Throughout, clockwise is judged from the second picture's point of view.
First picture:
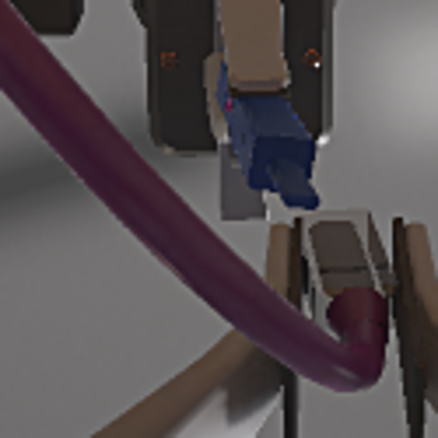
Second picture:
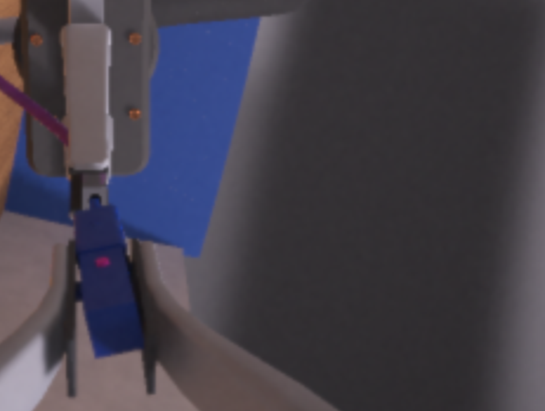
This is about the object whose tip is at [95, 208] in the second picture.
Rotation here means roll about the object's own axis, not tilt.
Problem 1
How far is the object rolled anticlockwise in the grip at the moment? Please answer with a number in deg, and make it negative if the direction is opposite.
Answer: 11
